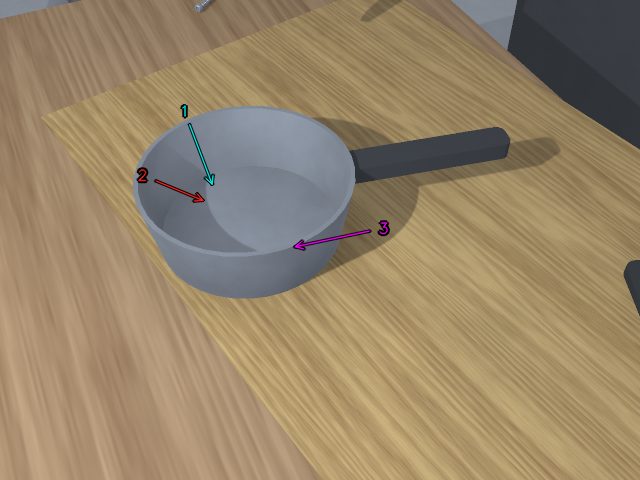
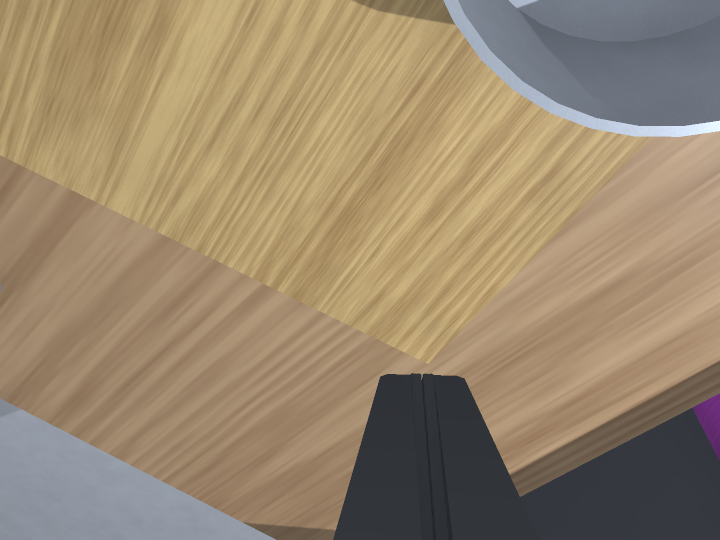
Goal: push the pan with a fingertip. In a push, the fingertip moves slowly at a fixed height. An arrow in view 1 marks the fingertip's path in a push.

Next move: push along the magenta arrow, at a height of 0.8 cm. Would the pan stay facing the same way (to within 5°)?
No
